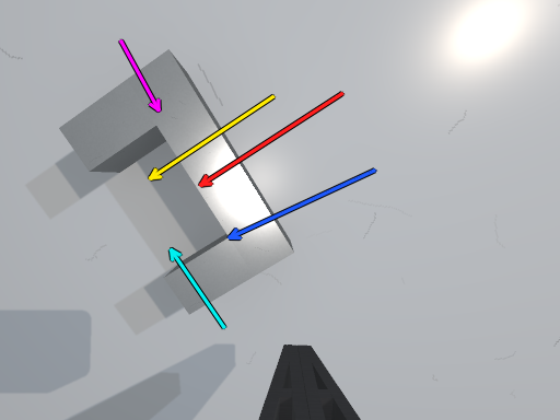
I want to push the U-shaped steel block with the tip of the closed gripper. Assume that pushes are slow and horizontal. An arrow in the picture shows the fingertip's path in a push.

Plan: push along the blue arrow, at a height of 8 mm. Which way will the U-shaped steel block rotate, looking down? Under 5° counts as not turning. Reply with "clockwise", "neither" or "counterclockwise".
clockwise
